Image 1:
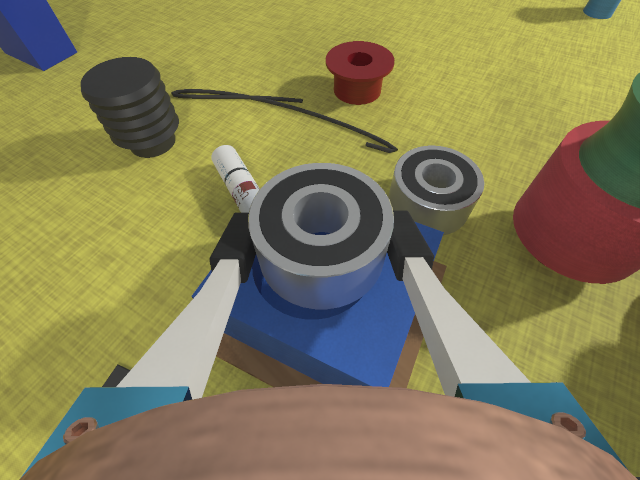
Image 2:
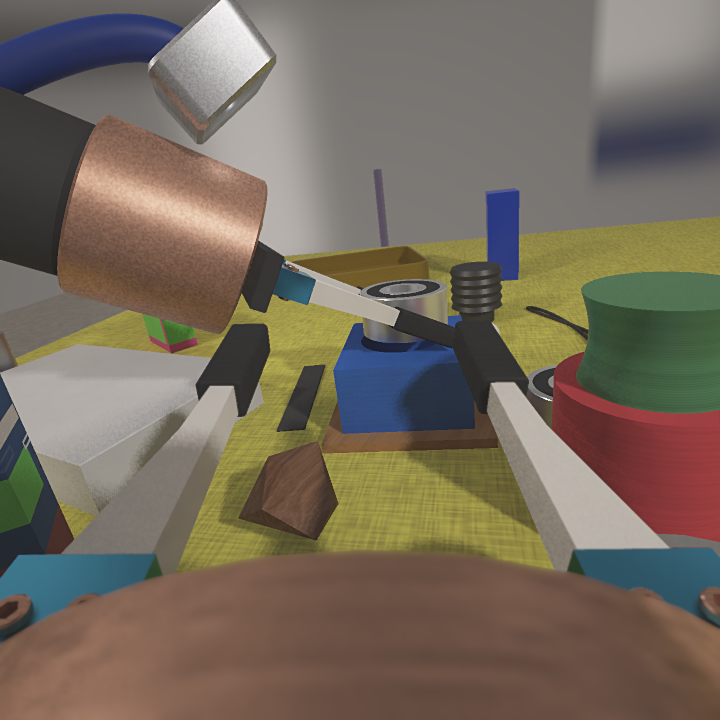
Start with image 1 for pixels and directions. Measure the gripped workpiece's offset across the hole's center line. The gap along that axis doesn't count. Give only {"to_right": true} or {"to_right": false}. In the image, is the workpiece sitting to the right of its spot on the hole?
{"to_right": true}
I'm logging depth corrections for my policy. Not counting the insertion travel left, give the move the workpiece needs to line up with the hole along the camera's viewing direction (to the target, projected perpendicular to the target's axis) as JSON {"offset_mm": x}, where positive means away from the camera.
{"offset_mm": -0.9}
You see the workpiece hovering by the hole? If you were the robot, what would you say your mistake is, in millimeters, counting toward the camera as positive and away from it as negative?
-0.9 mm
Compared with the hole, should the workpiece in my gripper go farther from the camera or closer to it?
It should go closer to the camera.
